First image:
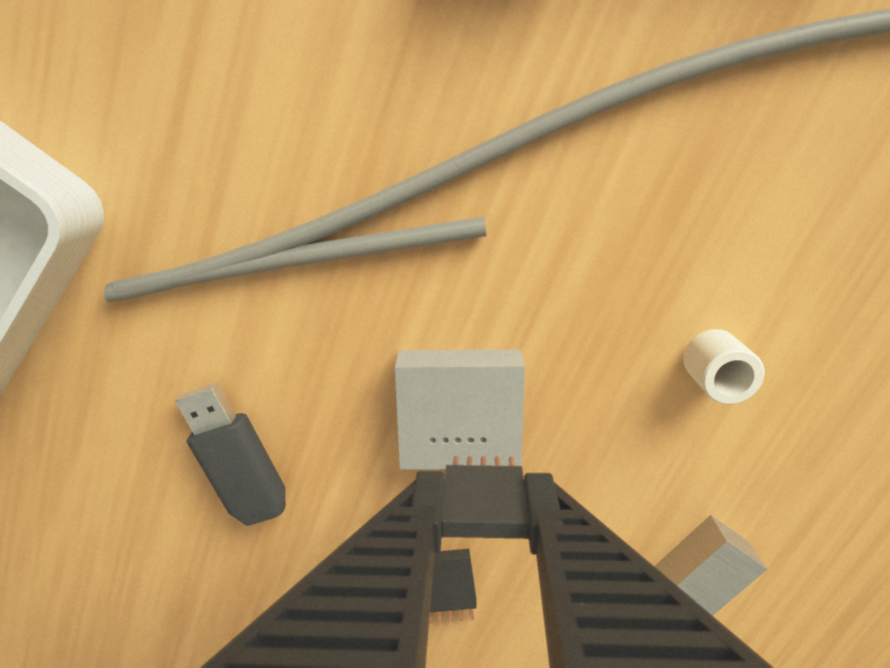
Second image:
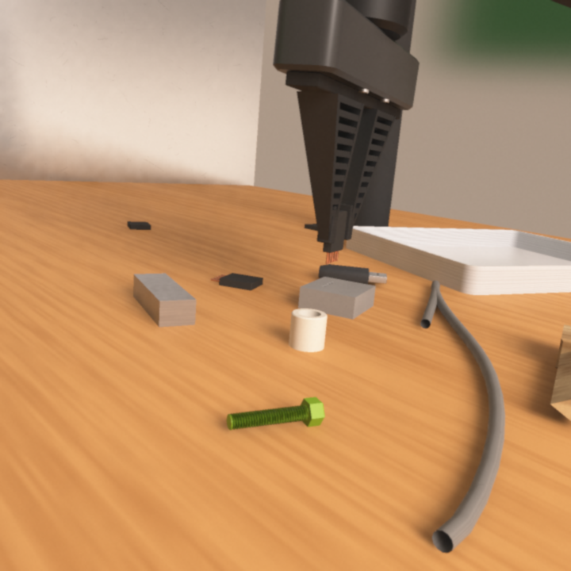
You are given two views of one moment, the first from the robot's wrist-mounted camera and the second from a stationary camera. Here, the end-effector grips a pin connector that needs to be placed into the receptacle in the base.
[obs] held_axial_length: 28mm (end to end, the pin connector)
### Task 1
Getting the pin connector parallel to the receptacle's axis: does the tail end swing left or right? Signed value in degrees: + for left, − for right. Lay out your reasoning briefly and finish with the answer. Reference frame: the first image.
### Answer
Leading end at [483, 458]
20 mm back along its center line: [484, 507]
If it were straight, that would be at [487, 507]
The difference has a component of 2.6 px left
At about 4.48 px/mm, that's 2.6 / 4.48 = 0.6 mm
Its tail end leans asin(0.6 / 20) = 2° that way, so its leading end points right
Answer: -2

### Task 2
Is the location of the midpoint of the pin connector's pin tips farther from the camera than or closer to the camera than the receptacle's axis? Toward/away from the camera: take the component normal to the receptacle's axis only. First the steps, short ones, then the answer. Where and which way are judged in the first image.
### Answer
The first image: leading end at [483, 458], receptacle at [457, 440]
The second image: leading end at [331, 262], receptacle at [328, 284]
Let g be the gap along the axis, d the offset away from the first image's camera, and s the offset to the right in the first image
s ≈ 6.6 mm
In the first image it looks 4.5 mm out along the axis: 0.51 g + 0.86 d - 0.03 s = 4.5
In the second image it looks 11.9 mm out along the axis: 0.97 g + 0.07 d - 0.21 s = 11.9
Solving: g = 13.9 mm, d = -2.8 mm
Answer: Closer

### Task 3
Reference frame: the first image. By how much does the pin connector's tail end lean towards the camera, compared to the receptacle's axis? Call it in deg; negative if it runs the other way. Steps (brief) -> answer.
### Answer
Leading end at [483, 458]
20 mm back along its center line: [484, 507]
If it were straight, that would be at [487, 507]
The difference has a component of 0.1 px farther from the camera
At about 3.72 px/mm, that's 0.1 / 3.72 = 0.0 mm
Its tail end leans asin(0.0 / 20) = 0° that way
Answer: 0

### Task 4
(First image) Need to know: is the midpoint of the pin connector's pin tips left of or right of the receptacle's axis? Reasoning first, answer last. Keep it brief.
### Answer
Leading end at [483, 458], receptacle at [457, 440]
Gap along the axis ≈ 13.9 mm
Pushed straight in, it lands at [481, 430]
Its miss has a component of 23.9 px right
Scale that way ≈ 3.61 px/mm
Offset = 23.9 / 3.61 = 6.6 mm
Answer: Right

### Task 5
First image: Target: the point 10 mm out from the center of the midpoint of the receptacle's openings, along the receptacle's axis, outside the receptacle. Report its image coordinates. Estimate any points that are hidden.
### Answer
[457, 460]

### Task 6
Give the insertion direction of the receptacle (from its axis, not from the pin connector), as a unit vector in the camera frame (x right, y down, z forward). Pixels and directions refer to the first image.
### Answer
[0.02, -0.36, 0.93]

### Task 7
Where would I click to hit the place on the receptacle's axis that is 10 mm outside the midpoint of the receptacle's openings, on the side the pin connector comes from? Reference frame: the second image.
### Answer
[330, 266]

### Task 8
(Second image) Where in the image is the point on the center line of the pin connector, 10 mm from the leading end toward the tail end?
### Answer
[333, 244]

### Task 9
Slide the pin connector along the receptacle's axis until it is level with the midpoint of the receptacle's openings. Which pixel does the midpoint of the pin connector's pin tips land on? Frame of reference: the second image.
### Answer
[329, 287]

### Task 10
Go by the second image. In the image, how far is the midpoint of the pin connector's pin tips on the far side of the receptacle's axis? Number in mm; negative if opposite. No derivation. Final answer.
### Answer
-7.2
